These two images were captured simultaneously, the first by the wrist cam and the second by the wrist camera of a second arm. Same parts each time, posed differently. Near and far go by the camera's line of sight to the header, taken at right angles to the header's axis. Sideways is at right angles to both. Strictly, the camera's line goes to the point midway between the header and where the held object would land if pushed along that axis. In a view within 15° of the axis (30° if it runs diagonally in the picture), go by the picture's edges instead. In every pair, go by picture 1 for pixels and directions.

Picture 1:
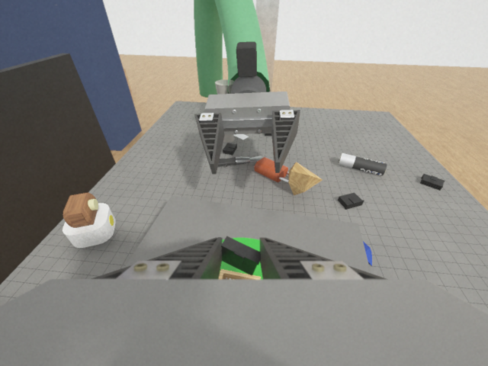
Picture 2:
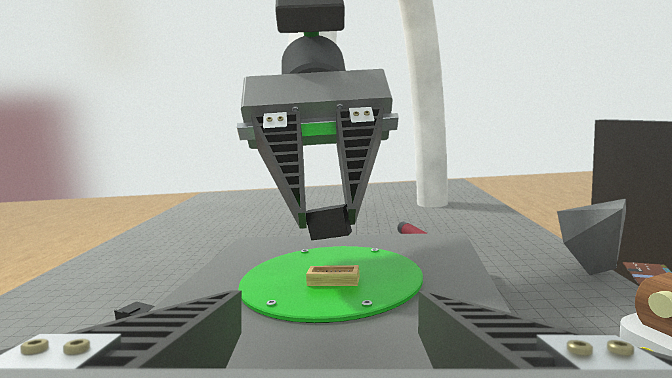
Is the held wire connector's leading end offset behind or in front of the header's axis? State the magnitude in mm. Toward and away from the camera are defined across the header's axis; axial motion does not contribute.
Behind, 2.1 mm
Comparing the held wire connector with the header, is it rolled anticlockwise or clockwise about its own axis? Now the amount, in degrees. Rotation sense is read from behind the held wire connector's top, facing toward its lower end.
Clockwise, 12°
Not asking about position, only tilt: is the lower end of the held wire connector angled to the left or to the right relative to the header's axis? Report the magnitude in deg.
Left, 10°
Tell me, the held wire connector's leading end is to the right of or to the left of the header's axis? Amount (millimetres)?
Left, 0.6 mm
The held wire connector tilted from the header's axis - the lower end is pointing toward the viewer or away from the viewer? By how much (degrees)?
Away, 2°
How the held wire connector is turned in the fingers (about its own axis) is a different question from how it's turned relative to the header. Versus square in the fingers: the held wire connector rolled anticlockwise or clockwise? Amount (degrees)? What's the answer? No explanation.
Clockwise, 23°
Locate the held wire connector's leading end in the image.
(237, 263)
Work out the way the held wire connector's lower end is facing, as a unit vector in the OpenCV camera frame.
[-0.18, 0.73, 0.65]

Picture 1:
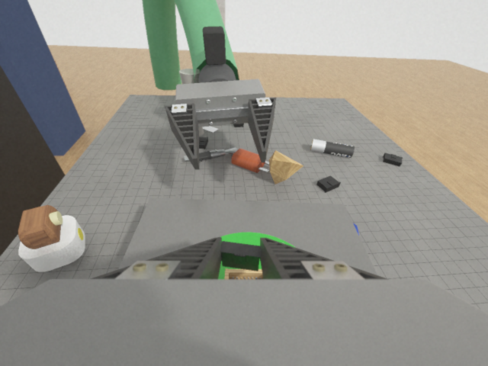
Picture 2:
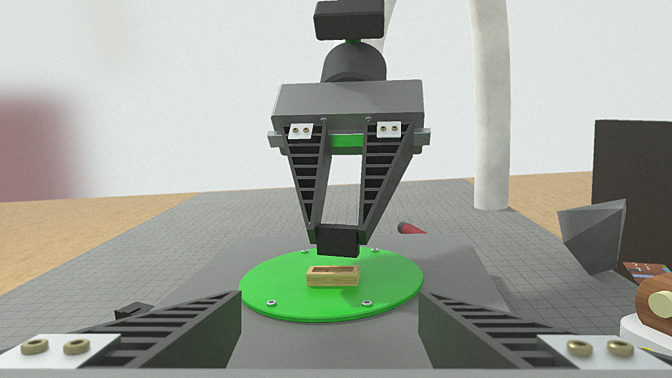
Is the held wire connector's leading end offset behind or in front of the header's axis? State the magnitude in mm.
Behind, 4.6 mm
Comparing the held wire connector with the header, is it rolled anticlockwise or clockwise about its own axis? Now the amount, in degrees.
Clockwise, 9°
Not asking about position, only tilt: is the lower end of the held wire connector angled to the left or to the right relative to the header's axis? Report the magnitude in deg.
Right, 2°
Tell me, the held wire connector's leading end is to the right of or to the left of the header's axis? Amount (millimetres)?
Left, 5.6 mm
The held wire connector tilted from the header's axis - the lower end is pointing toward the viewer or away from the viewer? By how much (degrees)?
Toward, 1°
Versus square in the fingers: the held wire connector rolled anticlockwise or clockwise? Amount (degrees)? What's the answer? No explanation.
Clockwise, 9°
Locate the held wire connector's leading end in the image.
(240, 263)
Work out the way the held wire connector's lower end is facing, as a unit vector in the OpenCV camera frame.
[-0.01, 0.77, 0.64]

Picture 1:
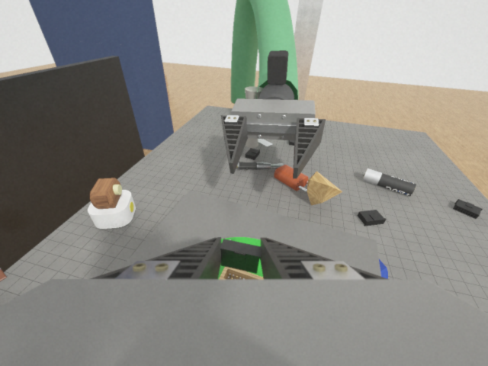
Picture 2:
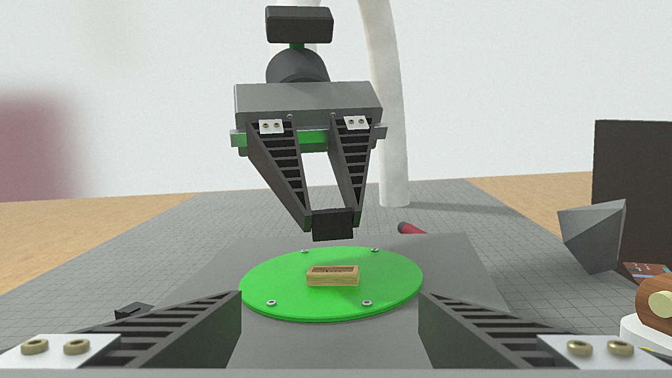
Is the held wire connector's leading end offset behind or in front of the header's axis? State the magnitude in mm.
In front, 1.5 mm
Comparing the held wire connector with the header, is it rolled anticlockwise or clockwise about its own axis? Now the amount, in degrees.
Anticlockwise, 8°
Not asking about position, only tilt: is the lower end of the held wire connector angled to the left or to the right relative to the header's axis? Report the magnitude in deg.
Left, 2°
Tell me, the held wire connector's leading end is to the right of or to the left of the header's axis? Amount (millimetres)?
Left, 1.8 mm
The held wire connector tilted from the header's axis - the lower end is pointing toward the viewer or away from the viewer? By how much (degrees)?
Toward, 4°
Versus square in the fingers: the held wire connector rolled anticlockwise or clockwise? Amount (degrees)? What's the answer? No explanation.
Clockwise, 12°
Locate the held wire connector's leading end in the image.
(239, 265)
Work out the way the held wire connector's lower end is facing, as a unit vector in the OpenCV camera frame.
[-0.07, 0.84, 0.54]

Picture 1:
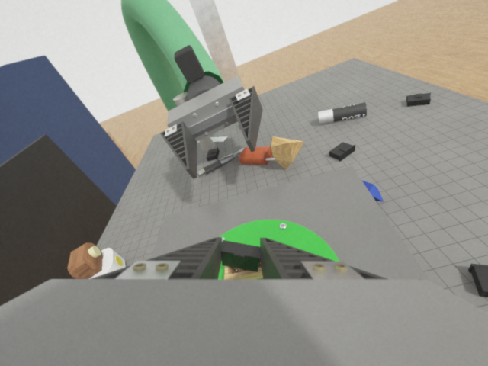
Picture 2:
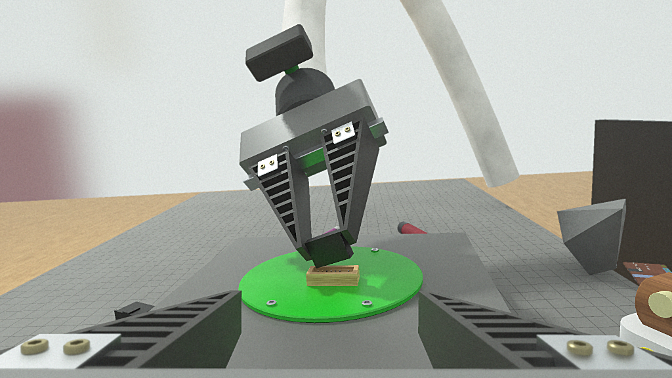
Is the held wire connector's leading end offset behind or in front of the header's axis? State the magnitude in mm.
In front, 0.4 mm
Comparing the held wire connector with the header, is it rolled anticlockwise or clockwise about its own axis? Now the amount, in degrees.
Clockwise, 12°
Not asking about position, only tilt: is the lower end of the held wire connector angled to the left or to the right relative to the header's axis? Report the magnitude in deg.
Left, 17°
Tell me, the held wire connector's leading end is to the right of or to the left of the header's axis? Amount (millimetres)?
Left, 2.0 mm
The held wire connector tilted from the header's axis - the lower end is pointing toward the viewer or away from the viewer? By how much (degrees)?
Away, 10°
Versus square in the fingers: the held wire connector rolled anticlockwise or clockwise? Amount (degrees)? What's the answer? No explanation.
Clockwise, 12°
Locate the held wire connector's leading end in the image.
(240, 263)
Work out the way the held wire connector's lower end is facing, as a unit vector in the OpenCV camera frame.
[-0.01, 0.77, 0.64]

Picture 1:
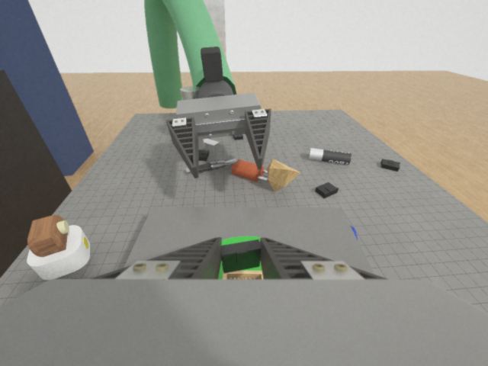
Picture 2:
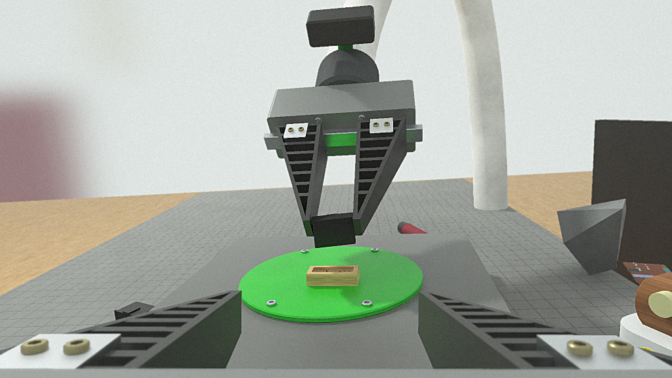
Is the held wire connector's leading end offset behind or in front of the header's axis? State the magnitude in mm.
In front, 0.1 mm
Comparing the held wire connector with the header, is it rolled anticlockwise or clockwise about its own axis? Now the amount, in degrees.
Anticlockwise, 13°
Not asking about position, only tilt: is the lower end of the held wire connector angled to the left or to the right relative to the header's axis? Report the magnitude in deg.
0°
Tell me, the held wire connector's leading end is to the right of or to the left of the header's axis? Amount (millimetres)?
Left, 2.6 mm
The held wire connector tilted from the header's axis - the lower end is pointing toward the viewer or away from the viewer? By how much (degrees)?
Toward, 7°
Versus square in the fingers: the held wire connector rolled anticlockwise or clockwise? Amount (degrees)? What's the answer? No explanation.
Anticlockwise, 13°
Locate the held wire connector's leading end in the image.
(240, 265)
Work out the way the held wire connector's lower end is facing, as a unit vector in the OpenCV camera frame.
[-0.01, 0.87, 0.50]
